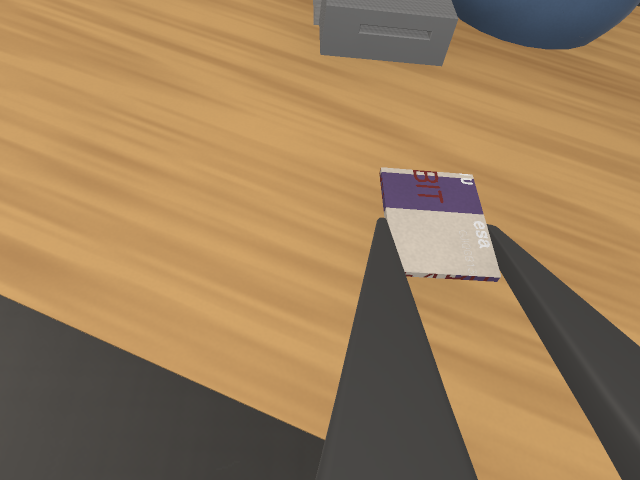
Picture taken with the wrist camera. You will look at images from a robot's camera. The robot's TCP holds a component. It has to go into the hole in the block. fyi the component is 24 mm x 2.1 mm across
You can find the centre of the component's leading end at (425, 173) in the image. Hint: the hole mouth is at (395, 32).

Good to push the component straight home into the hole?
Yes. It's lined up and straight, so guide it straight in.
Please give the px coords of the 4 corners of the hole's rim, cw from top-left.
(361, 25), (431, 32), (429, 39), (359, 32)
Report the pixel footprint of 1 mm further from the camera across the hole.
2.7
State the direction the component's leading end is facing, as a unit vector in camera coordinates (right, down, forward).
[-0.01, -0.79, 0.61]
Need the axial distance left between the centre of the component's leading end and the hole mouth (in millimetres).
68.4
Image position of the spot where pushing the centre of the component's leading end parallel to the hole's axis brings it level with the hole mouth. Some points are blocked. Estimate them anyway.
(395, 32)
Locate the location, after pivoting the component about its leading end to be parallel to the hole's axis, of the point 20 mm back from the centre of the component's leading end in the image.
(438, 233)
